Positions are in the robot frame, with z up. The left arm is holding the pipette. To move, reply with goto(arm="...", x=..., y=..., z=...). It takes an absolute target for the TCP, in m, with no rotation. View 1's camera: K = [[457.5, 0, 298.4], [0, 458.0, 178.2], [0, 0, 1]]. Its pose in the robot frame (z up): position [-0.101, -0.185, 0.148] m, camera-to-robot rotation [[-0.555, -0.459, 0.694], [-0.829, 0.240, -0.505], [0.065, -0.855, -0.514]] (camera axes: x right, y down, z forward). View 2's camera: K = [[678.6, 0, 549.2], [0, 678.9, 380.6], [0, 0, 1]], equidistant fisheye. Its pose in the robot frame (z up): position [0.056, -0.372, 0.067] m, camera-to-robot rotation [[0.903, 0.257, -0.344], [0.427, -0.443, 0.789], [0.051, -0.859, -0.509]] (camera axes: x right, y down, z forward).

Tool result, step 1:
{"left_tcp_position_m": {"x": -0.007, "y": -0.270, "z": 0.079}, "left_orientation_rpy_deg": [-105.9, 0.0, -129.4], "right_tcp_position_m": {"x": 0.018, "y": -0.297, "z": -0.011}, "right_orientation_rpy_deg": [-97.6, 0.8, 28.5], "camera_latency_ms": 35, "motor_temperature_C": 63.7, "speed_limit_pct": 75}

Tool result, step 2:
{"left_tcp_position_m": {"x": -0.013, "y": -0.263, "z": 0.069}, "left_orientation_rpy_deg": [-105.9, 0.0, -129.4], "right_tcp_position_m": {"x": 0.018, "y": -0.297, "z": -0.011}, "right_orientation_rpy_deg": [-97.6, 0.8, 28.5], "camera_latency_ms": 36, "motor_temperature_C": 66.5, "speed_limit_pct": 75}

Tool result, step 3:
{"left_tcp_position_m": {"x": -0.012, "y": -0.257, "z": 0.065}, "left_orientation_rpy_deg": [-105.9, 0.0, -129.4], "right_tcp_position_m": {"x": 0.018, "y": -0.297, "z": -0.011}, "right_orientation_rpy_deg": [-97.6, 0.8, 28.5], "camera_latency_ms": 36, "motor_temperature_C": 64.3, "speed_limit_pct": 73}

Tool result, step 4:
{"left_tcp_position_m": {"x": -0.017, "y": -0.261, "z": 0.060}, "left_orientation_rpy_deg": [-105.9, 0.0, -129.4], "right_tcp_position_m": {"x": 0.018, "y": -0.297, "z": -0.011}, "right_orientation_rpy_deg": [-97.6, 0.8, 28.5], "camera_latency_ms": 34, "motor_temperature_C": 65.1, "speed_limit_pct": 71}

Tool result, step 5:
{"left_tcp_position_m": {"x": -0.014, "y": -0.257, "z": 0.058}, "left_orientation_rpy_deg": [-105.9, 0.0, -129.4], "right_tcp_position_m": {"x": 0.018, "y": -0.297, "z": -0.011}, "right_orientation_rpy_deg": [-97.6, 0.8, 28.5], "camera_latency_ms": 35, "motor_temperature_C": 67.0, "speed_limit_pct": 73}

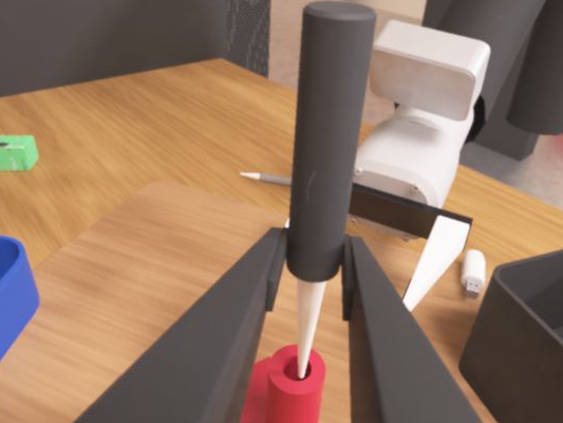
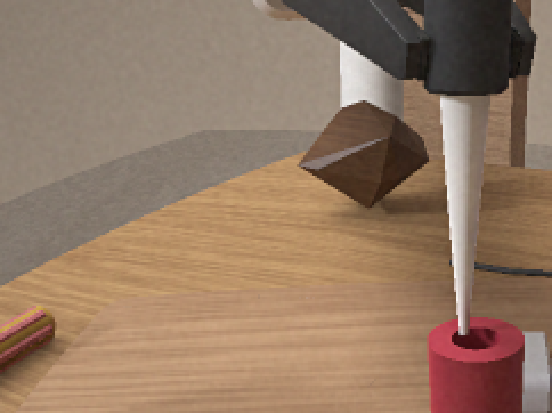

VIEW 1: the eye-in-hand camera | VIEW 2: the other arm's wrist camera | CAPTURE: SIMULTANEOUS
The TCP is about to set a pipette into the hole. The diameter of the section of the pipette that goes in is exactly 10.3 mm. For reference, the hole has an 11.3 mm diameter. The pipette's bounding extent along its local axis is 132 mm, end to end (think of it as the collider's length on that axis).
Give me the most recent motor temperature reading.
67.0 C
